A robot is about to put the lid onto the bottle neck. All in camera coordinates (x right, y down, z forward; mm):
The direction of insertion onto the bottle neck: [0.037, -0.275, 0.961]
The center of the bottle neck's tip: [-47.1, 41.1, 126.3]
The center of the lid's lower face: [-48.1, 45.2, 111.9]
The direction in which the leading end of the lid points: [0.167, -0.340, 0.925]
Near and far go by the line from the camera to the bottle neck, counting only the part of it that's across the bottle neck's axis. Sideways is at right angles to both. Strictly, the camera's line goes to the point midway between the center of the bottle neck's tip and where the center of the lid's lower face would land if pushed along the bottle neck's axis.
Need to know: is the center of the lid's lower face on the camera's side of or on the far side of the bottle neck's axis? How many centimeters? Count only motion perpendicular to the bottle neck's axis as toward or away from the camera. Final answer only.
0.03 cm to the far side

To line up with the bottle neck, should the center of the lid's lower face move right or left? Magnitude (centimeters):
0.03 cm right

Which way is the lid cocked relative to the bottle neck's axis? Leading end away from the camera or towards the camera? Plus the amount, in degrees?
8 degrees towards

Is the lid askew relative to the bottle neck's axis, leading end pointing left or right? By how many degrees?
4 degrees right
